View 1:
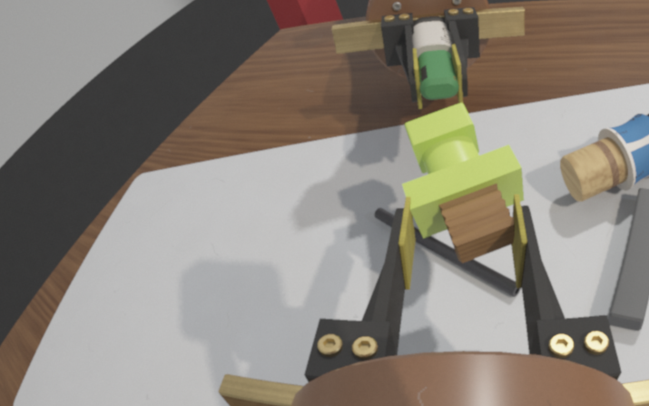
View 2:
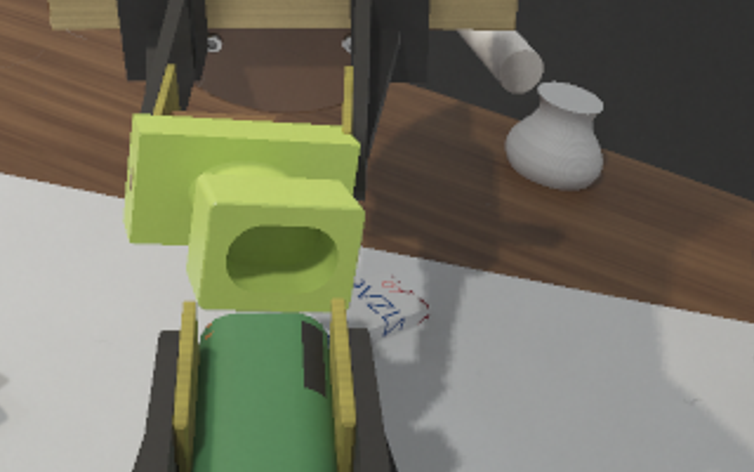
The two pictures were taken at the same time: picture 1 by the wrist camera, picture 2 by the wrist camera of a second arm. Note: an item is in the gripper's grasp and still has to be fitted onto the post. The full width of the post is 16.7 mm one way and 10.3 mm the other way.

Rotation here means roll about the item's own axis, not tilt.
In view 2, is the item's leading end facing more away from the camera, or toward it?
Toward
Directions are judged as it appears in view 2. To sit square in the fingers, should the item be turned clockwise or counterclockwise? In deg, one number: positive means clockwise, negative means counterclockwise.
-8
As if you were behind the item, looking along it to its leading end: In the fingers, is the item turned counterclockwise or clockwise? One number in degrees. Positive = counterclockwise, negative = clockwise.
8
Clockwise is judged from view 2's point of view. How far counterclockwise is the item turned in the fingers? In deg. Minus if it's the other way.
-8
